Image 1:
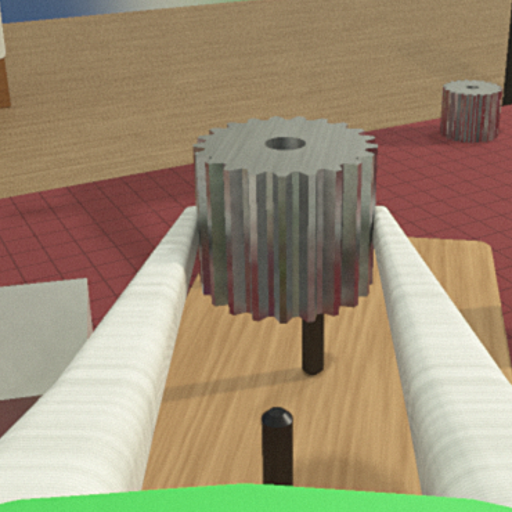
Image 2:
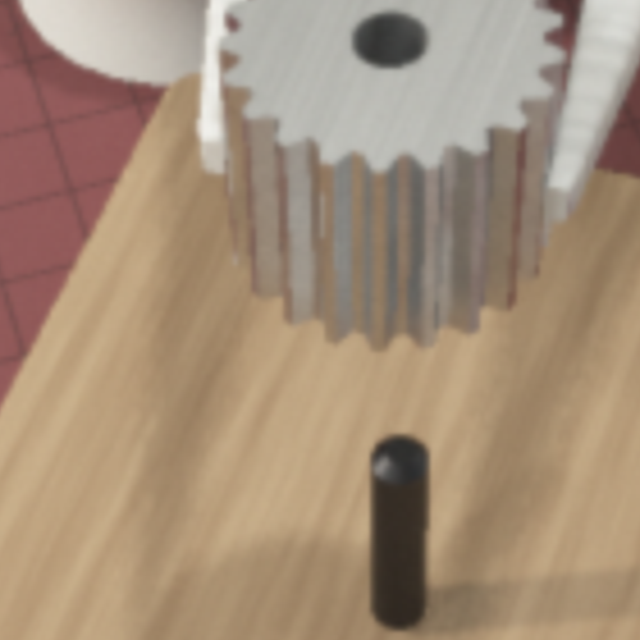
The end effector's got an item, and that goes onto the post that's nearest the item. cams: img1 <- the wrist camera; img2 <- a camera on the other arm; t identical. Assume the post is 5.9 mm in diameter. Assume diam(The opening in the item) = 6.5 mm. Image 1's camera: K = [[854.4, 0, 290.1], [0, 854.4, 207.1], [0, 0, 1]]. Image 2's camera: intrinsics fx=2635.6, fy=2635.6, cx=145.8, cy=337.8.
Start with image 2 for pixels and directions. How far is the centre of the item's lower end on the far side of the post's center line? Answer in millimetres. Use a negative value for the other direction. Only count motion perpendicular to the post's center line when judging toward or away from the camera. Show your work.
Image 2: bottom at (389, 224), post at (400, 451)
Image 1: bottom at (286, 279), post at (276, 411)
Let g be the gap along the axis, d the offset away from image 2's camera, and s the offset to the right in image 2
s ≈ -1.2 mm
In image 2 it looks 20.3 mm out along the axis: 0.57 g + 0.82 d = 20.3
In image 1 it looks 21.4 mm out along the axis: 0.8 g - 0.59 d - 0.09 s = 21.4
Solving: g = 29.7 mm, d = 4.1 mm
Final answer: 4.1

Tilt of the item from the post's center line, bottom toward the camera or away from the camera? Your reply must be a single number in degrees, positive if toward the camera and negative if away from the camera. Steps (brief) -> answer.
If it were straight, the item would be seen about 40° from end-on
It's seen about 40° from end-on
Its top leans 40 - 40 = 0°
Final answer: 0

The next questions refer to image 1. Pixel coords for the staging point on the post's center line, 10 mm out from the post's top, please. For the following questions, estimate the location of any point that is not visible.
(276, 365)

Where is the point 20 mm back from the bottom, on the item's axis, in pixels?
(285, 166)

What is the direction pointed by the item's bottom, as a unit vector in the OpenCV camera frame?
[0.01, 0.92, 0.39]

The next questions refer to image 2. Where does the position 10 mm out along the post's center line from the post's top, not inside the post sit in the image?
(401, 390)

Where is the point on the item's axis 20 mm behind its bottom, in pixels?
(390, 71)

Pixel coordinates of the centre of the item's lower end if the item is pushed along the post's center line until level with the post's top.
(387, 416)

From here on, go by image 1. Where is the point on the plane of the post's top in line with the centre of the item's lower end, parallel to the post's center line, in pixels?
(287, 424)

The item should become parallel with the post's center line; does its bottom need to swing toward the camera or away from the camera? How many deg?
0 degrees
